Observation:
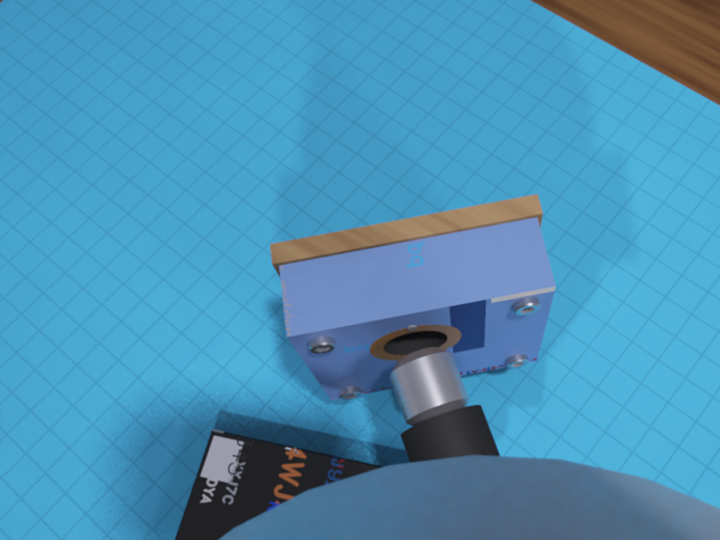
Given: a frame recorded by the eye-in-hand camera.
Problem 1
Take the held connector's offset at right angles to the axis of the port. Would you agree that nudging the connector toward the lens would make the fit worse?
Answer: Yes

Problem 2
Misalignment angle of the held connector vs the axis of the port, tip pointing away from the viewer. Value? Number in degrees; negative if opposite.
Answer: -6

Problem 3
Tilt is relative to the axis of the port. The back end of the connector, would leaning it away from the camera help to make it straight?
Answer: No

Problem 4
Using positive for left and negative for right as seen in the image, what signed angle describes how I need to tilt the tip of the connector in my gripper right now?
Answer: -9°

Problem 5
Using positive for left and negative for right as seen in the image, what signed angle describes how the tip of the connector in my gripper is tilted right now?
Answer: 9°

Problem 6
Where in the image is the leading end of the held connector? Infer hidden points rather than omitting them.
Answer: (417, 356)

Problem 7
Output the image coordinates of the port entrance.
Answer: (415, 343)

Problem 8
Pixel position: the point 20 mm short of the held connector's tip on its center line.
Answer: (451, 449)

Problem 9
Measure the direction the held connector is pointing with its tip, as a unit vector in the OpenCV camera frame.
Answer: [-0.34, -0.90, 0.27]

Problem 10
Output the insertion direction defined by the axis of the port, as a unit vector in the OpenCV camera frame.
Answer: [-0.18, -0.91, 0.37]

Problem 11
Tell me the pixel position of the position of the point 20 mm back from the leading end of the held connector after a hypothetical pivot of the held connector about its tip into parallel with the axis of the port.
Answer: (435, 452)

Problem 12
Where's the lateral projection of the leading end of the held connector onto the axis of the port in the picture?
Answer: (419, 362)

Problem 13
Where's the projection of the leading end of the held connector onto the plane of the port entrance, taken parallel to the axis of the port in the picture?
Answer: (414, 337)

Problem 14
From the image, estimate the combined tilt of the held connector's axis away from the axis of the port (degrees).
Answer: 11 degrees
